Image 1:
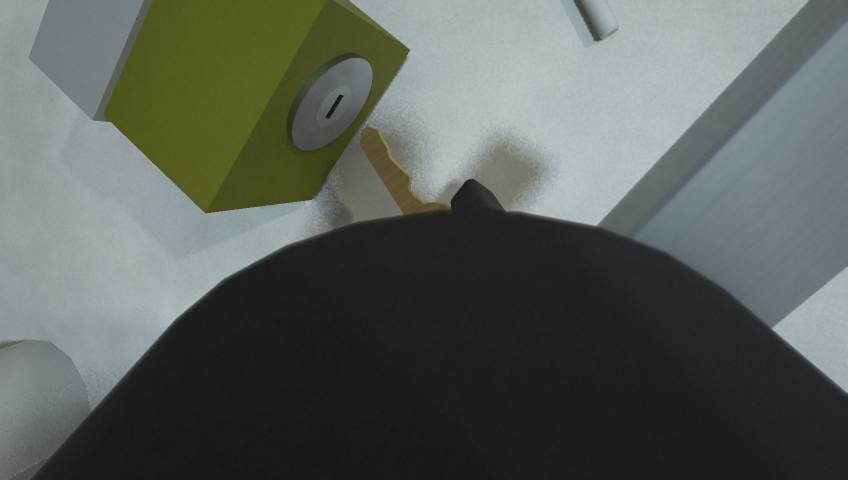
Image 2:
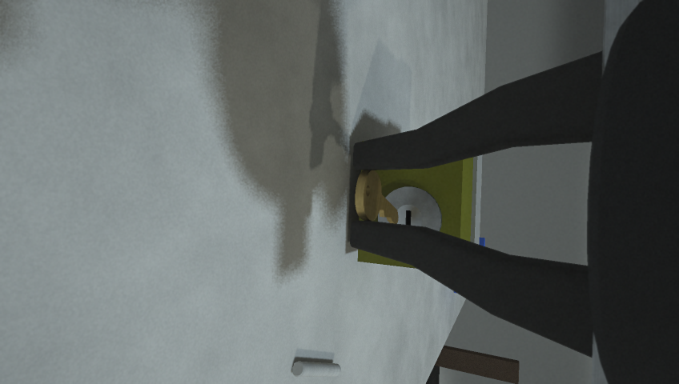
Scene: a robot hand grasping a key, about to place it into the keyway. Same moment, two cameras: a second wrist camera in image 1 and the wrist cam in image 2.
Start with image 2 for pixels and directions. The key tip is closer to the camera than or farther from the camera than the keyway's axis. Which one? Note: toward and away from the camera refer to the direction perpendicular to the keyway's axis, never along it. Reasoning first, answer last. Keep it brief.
Image 2: leading end at [395, 219], keyway at [408, 218]
Image 1: leading end at [365, 129], keyway at [334, 106]
Let g be the gap along the axis, d the offset away from image 2's camera, and s the offset downward in image 2
s ≈ -0.4 mm
In image 2 it looks 5.6 mm out along the axis: 0.27 g + 0.96 d = 5.6
In image 1 it looks 10.3 mm out along the axis: 0.89 g + 0.41 d - 0.2 s = 10.3
Solving: g = 10.1 mm, d = 3.0 mm
So: farther

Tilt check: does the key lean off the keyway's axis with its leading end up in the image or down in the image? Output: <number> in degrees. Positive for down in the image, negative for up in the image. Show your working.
Leading end at [395, 219]
30 mm back along its center line: [374, 200]
If it were straight, that would be at [372, 223]
The difference has a component of 22.5 px up in the image
At about 2.6 px/mm, that's 22.5 / 2.6 = 8.7 mm
Its tail end leans asin(8.7 / 30) = 17° that way, so its leading end points down in the image
So: 17

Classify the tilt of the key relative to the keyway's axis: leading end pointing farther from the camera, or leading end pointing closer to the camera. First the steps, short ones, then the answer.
Leading end at [395, 219]
30 mm back along its center line: [374, 200]
If it were straight, that would be at [372, 223]
The difference has a component of 4.2 px closer to the camera
At about 2.44 px/mm, that's 4.2 / 2.44 = 1.7 mm
Its tail end leans asin(1.7 / 30) = 3° that way, so its leading end points farther from the camera
So: farther
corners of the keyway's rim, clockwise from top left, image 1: [339, 94], [343, 95], [329, 118], [324, 117]
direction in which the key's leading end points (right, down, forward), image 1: [-0.54, -0.84, 0.04]
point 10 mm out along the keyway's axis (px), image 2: [402, 219]
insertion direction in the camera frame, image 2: [0.43, 0.02, 0.90]
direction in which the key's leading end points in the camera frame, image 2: [0.40, 0.31, 0.86]
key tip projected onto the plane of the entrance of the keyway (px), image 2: [402, 218]
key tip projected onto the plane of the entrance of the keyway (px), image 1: [340, 107]
